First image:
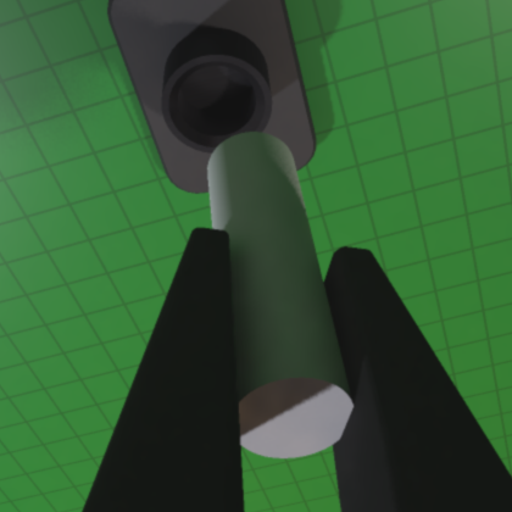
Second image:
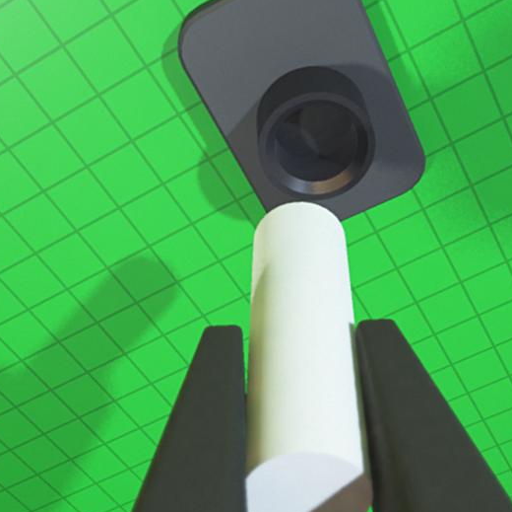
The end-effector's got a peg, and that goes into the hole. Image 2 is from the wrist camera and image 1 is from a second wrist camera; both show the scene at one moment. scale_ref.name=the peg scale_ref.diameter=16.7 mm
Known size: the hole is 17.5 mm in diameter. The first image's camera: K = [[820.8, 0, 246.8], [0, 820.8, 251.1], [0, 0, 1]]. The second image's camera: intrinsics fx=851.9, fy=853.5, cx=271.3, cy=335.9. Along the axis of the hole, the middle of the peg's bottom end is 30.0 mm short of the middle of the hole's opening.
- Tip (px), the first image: (251, 169)
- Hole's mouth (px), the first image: (216, 106)
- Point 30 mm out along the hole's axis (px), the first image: (218, 181)
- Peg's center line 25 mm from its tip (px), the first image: (264, 252)
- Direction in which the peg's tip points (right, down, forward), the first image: [-0.09, -0.63, 0.77]
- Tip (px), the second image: (299, 242)
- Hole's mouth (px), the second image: (316, 148)
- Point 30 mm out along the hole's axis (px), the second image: (330, 223)
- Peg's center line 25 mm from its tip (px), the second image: (301, 326)
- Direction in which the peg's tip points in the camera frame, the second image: [0.01, -0.62, 0.78]
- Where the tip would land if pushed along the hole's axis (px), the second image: (290, 165)
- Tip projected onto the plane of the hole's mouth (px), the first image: (245, 95)
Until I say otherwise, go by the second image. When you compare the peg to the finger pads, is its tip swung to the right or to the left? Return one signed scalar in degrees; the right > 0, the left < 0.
3
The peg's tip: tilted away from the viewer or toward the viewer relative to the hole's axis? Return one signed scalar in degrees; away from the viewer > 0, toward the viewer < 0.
1
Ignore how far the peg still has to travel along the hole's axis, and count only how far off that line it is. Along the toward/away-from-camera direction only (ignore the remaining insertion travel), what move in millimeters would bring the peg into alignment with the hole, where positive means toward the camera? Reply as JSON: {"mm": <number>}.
{"mm": 3}
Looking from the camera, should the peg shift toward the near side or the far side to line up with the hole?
Near side
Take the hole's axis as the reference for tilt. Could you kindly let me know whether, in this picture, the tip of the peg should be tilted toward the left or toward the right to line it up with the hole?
The tip should be tilted toward the left.
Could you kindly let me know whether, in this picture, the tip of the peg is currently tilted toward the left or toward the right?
The tip is tilted toward the right.
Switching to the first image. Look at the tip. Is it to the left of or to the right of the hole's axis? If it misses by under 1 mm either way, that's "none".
Right
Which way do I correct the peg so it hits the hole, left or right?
left
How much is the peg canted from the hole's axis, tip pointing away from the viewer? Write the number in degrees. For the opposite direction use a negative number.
-1
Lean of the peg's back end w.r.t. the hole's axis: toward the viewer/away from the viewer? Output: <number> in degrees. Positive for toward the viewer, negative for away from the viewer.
-1
